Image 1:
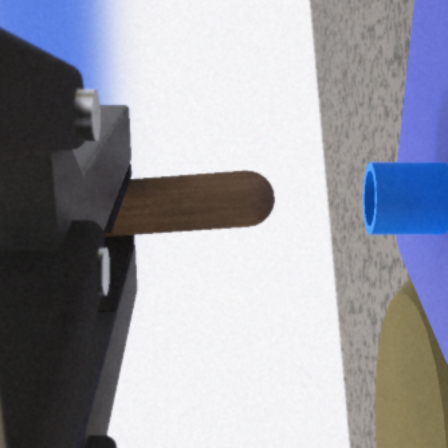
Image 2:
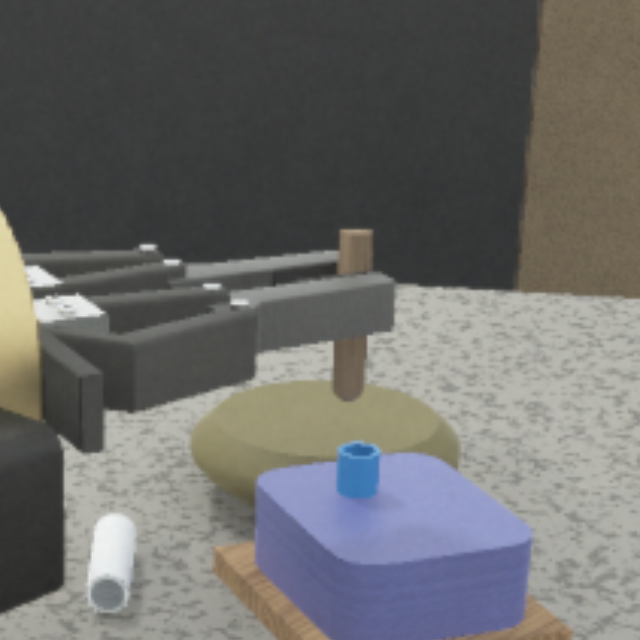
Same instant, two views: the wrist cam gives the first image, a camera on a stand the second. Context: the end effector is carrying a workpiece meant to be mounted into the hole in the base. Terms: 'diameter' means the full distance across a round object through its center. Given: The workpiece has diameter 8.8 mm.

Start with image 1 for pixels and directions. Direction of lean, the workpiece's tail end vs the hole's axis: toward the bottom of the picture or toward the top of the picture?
down
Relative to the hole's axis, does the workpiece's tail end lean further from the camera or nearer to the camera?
further
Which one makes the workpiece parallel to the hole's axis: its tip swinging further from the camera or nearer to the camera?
further
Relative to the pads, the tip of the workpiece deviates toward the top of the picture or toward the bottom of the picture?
up
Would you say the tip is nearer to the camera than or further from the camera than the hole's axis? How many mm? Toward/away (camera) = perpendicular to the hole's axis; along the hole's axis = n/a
nearer, 6.4 mm
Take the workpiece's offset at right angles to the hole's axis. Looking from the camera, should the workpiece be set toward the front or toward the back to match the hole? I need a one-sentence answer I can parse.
It should be set toward the back.
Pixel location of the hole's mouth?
(369, 198)
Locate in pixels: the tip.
(274, 196)
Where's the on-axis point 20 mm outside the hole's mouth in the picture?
(246, 198)
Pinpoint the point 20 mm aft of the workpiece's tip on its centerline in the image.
(147, 205)
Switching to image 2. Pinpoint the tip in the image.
(347, 400)
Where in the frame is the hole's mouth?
(359, 450)
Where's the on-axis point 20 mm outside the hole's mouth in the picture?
(362, 380)
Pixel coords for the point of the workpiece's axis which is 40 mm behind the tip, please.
(355, 251)
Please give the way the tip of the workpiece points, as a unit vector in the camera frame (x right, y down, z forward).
[-0.02, 0.92, 0.39]
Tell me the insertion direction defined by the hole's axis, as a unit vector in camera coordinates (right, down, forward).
[-0.01, 0.87, 0.50]
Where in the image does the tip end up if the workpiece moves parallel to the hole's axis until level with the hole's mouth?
(344, 456)
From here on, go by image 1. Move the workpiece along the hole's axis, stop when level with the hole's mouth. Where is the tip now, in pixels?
(377, 196)
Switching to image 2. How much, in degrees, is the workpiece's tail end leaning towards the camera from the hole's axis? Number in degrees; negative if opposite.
-6.7
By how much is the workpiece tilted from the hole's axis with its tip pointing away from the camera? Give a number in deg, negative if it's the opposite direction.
-6.7
